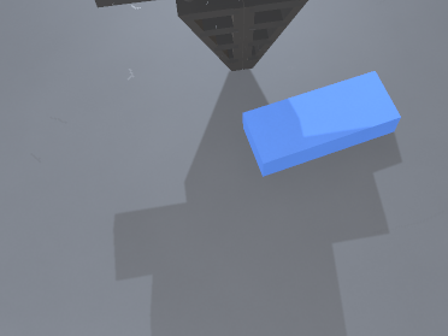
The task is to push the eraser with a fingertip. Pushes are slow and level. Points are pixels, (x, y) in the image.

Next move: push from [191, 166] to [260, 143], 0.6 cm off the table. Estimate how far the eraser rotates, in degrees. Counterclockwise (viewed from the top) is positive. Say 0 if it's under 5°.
0
